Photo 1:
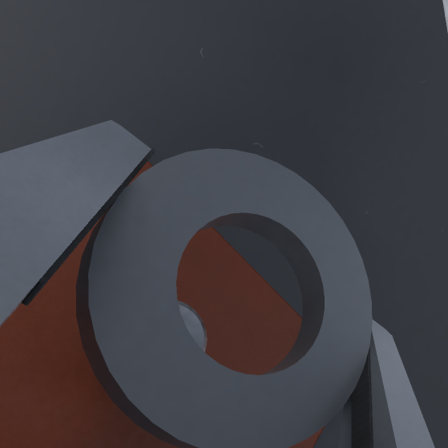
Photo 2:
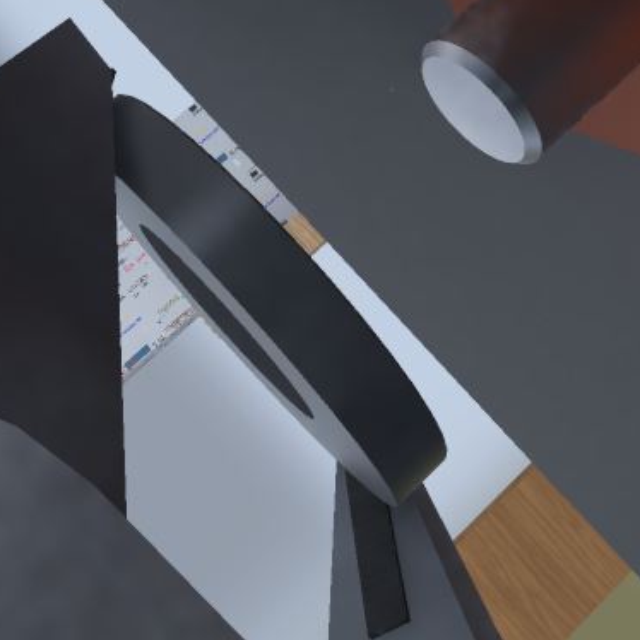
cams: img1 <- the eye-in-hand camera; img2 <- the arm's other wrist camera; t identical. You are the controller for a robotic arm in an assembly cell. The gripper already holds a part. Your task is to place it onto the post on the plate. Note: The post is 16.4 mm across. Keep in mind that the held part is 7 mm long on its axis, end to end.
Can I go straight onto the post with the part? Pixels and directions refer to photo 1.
Yes. It's lined up and straight, so push it straight on.
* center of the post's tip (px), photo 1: (170, 337)
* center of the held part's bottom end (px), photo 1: (238, 299)
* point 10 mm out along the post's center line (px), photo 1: (190, 329)
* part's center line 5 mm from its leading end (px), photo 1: (253, 293)
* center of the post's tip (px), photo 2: (471, 110)
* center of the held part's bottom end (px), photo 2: (274, 276)
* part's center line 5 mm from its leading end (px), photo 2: (237, 310)
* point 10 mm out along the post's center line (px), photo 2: (402, 174)
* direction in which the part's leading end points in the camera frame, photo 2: [0.74, -0.65, 0.16]
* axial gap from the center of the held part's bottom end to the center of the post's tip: 26.3 mm
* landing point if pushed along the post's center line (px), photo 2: (458, 108)
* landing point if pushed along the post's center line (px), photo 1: (176, 326)
